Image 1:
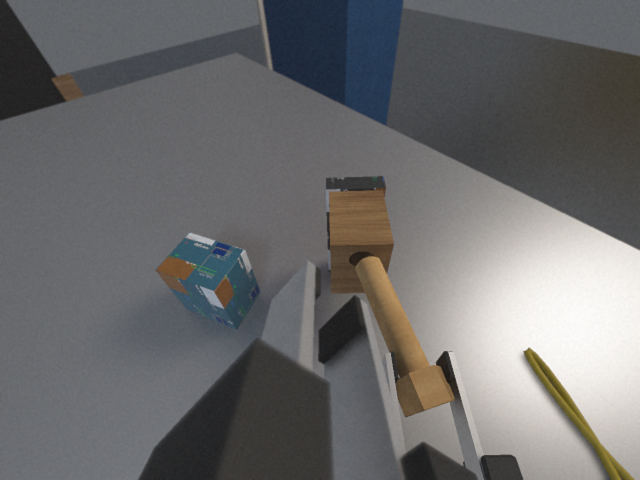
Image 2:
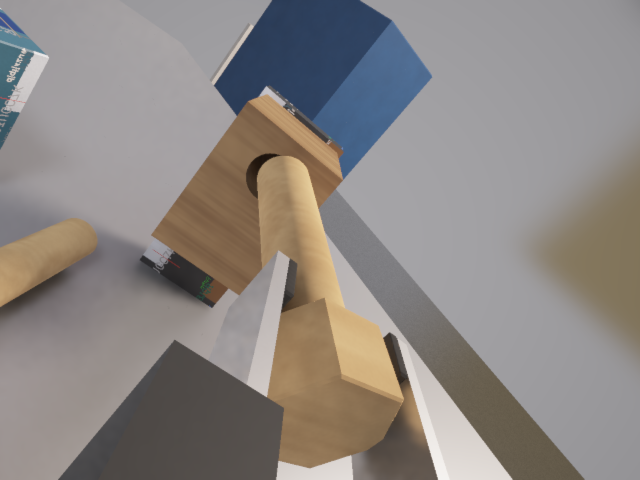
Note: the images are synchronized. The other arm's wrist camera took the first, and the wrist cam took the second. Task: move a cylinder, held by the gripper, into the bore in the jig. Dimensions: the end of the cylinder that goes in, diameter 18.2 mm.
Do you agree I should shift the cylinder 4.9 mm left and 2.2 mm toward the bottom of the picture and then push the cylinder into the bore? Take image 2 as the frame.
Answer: Not yet. Swing the cylinder's rear end 9° left and 15° toward the top of the picture, pivoting on its tip. Then make that move, and push it straight in.
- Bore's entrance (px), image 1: [361, 259]
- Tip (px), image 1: [366, 262]
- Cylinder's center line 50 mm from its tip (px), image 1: [396, 330]
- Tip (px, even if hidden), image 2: [282, 177]
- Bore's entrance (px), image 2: [271, 178]
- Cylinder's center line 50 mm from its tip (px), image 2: [297, 268]
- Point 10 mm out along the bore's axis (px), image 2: [268, 185]
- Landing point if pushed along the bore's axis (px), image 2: [284, 173]
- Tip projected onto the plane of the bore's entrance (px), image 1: [365, 255]
